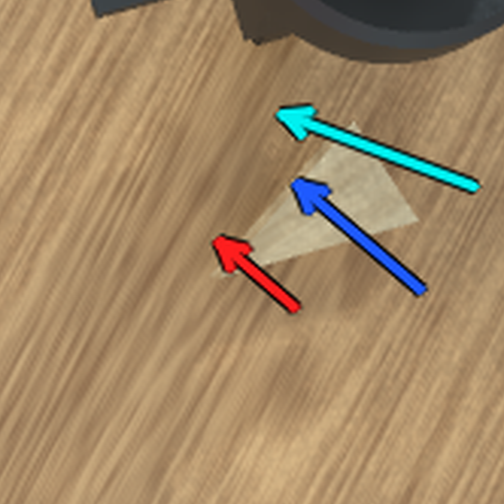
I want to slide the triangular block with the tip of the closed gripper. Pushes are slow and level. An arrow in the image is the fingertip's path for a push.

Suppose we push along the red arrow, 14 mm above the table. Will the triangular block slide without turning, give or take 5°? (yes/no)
no
